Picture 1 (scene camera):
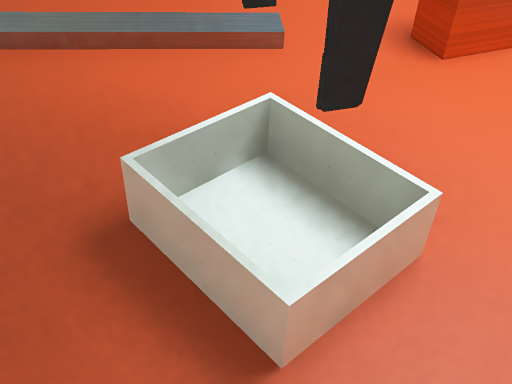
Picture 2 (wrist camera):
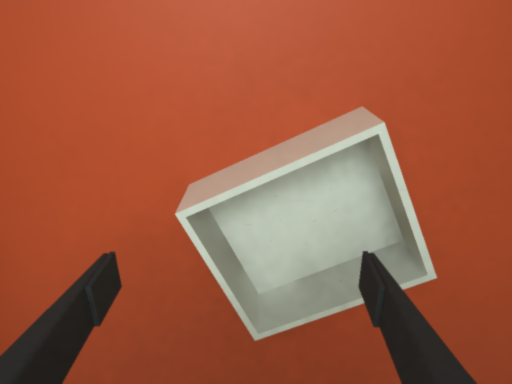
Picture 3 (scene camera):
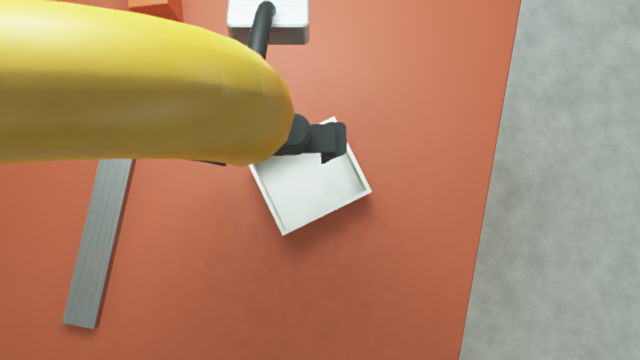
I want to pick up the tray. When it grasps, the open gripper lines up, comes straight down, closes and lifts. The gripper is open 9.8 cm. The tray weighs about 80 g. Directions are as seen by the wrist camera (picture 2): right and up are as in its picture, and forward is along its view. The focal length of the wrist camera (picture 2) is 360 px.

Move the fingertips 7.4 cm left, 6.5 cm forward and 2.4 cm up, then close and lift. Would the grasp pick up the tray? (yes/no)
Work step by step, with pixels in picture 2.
Open fingertips: [35, 205] and [200, 204]
Their height above the table: 1.4 cm
Way in: a finger hits the tray at [195, 210].
Answer: no

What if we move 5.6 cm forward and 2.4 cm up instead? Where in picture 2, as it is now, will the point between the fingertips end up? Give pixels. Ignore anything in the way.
[243, 204]

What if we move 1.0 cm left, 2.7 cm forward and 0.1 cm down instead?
[219, 259]

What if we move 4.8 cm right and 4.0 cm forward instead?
[335, 252]

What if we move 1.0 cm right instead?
[262, 269]

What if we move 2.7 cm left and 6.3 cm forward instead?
[196, 245]

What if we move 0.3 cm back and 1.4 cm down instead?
[238, 306]

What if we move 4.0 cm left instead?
[139, 269]
